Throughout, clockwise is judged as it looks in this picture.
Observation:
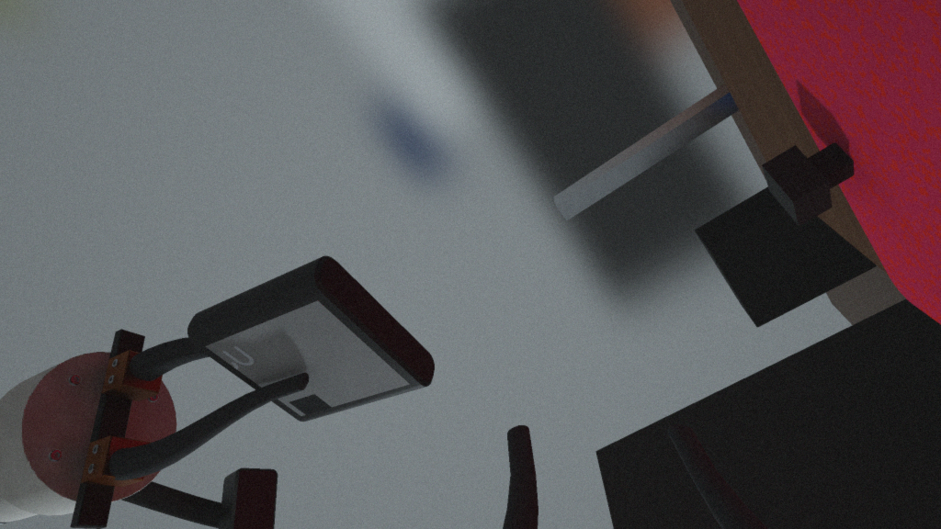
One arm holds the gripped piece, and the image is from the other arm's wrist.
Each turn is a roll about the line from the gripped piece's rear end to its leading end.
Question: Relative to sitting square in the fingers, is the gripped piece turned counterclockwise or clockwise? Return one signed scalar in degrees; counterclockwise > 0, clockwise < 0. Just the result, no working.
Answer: -19
